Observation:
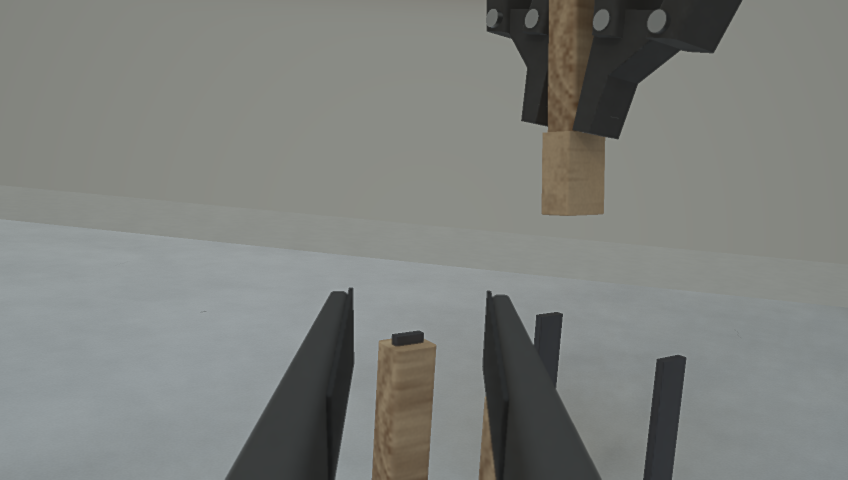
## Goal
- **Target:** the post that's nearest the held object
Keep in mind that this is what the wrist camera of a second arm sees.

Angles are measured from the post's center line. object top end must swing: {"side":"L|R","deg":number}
{"side":"R","deg":4.3}

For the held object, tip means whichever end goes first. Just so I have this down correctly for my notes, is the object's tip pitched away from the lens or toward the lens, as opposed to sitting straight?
Toward

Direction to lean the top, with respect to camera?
Toward the camera.

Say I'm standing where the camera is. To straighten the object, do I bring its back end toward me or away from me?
Toward

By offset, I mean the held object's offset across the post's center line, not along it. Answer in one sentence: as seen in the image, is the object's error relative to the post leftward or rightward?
Its error is rightward.

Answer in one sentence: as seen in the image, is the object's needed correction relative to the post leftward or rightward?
Its needed correction is leftward.

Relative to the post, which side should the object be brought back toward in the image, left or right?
Left
